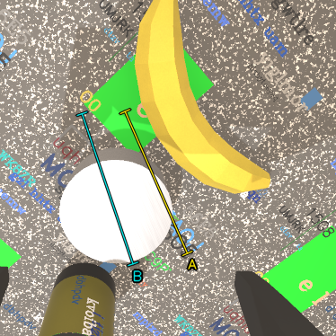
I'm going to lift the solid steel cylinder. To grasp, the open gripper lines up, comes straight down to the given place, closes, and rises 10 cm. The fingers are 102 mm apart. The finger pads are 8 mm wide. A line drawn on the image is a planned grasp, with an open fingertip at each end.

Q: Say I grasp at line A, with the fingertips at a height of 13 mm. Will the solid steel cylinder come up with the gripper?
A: No.
